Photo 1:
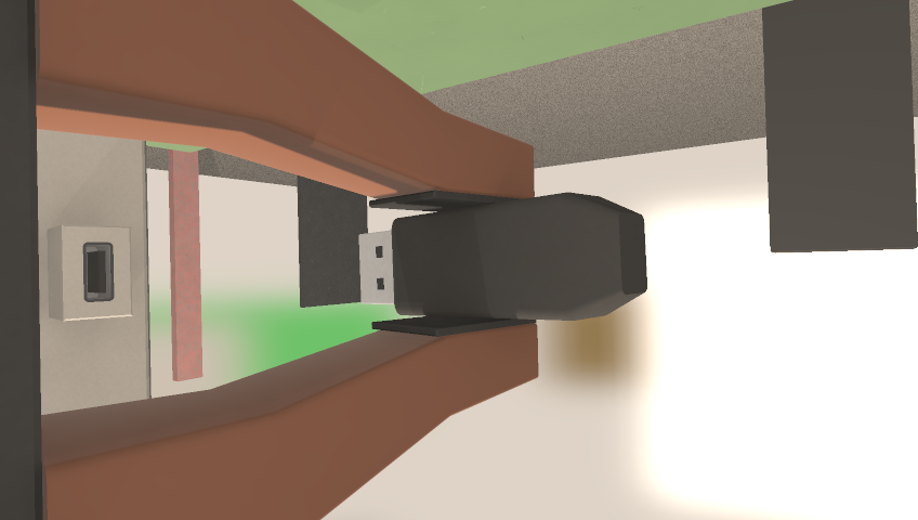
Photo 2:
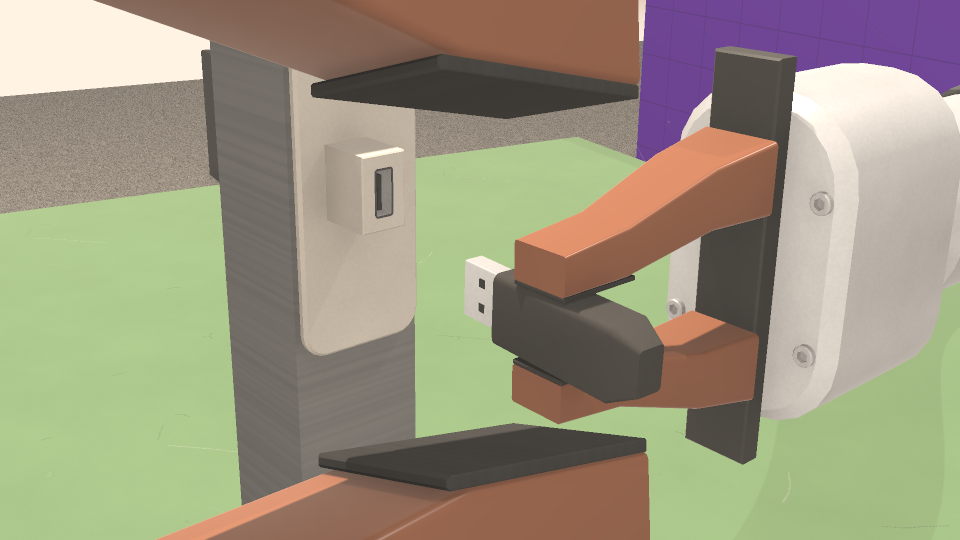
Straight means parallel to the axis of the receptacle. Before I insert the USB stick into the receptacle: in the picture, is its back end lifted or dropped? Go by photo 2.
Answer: Dropped
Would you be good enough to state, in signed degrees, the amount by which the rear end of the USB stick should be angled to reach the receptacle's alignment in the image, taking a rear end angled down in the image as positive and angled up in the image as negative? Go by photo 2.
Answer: -1.7°
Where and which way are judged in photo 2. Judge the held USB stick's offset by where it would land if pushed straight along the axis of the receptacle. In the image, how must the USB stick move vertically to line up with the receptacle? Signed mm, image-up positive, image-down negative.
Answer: +12 mm
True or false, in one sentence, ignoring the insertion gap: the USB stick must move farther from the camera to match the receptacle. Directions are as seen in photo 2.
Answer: True, it must move farther from the camera.
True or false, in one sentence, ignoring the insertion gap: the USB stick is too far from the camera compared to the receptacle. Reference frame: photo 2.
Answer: False, it is not too far from the camera.
